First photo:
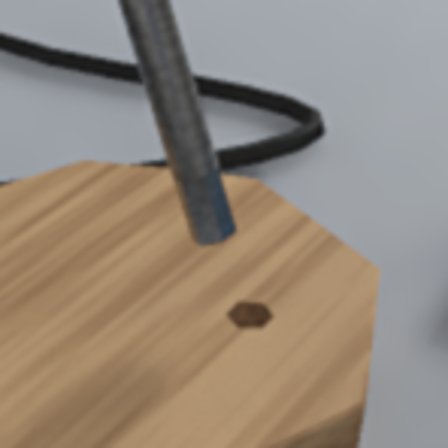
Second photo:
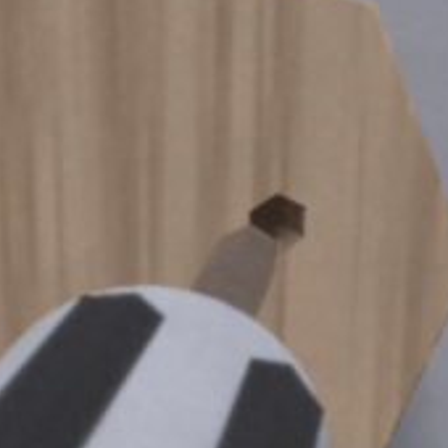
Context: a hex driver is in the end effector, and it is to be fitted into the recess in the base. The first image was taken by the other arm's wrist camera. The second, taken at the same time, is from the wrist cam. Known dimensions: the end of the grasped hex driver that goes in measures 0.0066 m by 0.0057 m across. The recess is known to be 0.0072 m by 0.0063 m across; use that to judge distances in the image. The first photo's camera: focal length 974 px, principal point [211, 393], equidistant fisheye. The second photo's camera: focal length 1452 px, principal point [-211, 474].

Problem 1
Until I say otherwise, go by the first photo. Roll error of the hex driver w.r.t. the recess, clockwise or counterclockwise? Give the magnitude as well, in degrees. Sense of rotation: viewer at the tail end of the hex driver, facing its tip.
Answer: clockwise, 3°
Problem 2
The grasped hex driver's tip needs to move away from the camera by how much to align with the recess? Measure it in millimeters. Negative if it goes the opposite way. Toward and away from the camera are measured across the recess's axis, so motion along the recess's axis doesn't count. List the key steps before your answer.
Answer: The first photo: tip at [215, 238], recess at [250, 315]
The second photo: tip at [247, 253], recess at [276, 225]
Let g be the gap along the axis, d the offset away from the first photo's camera, and s the offset to the right in the first photo
s ≈ -5.4 mm
In the first photo it looks 10.5 mm out along the axis: 0.79 g + 0.61 d + 0.01 s = 10.5
In the second photo it looks -0.5 mm out along the axis: 0.36 g - 0.87 d + 0.33 s = -0.5
Solving: g = 11.0 mm, d = 3.1 mm
So: -3.1
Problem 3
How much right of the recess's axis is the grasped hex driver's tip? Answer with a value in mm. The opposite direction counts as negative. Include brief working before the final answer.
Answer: Tip at [215, 238], recess at [250, 315]
Gap along the axis ≈ 11.0 mm
Pushed straight in, it lands at [213, 300]
Its miss has a component of 37.3 px left
Scale that way ≈ 6.84 px/mm
Offset = 37.3 / 6.84 = 5.5 mm
So: -5.5
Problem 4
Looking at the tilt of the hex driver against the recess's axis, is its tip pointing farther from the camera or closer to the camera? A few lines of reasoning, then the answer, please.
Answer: If it were straight, the hex driver would be seen about 57° from end-on
It's seen about 71° from end-on
Its tail end leans 71 - 57 = 14° farther from the camera, so its tip points closer to the camera
So: closer
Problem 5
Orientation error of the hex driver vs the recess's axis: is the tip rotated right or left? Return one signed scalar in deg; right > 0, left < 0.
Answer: 17
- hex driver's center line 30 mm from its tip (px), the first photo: [154, 34]
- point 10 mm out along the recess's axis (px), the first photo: [253, 258]
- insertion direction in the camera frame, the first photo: [-0.02, 0.74, 0.67]
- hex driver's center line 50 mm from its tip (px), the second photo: [176, 394]
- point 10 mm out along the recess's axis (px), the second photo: [304, 244]
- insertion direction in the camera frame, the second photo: [0.01, -0.36, 0.93]
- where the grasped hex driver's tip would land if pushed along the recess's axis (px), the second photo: [220, 232]
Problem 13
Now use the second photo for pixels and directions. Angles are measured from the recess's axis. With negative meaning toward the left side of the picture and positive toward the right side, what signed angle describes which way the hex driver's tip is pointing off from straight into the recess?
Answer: +22°
